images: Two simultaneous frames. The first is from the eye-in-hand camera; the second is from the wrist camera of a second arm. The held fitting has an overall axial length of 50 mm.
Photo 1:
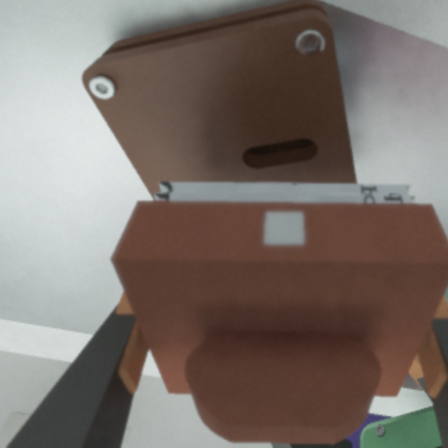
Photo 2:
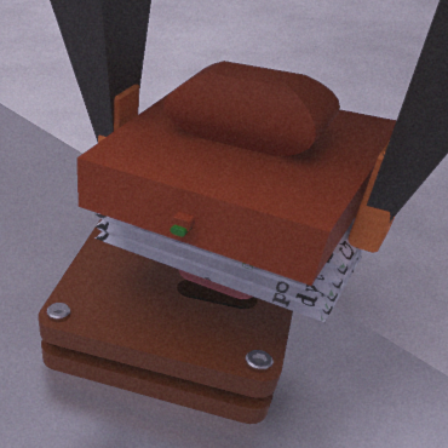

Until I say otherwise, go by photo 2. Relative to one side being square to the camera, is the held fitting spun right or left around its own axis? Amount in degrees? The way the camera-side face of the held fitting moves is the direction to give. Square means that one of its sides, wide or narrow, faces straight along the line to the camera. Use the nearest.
19 degrees left
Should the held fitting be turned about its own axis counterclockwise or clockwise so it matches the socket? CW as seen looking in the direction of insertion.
counterclockwise
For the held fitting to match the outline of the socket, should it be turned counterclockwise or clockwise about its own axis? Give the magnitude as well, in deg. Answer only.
13 degrees counterclockwise
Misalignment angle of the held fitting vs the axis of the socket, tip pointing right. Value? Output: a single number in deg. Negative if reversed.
0
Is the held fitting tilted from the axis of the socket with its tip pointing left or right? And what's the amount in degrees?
0 degrees
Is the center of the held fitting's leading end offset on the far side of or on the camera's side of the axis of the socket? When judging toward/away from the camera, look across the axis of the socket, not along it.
camera's side
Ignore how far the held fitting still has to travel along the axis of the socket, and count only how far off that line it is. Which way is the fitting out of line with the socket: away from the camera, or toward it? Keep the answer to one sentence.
It is out of line toward the camera.
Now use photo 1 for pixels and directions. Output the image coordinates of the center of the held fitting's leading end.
[284, 191]
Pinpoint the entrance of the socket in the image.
[279, 154]
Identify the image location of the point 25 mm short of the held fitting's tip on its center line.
[283, 279]
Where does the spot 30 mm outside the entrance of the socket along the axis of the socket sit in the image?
[277, 246]
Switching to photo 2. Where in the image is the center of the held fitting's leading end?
[217, 280]
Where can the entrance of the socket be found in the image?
[216, 293]
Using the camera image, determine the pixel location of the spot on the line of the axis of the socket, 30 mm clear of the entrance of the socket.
[235, 194]
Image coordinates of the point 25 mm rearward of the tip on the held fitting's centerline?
[233, 192]
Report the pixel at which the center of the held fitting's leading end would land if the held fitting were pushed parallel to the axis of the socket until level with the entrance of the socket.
[212, 307]
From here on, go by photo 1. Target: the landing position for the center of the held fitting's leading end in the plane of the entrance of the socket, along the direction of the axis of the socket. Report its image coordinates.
[284, 169]
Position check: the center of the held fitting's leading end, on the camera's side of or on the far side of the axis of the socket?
far side
